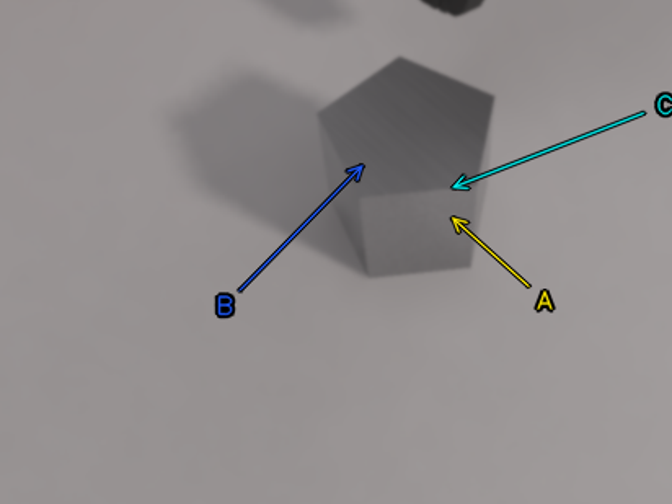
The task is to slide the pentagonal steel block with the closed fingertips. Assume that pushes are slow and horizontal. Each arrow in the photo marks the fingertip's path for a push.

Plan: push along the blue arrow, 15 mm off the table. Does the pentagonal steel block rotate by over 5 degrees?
Yes
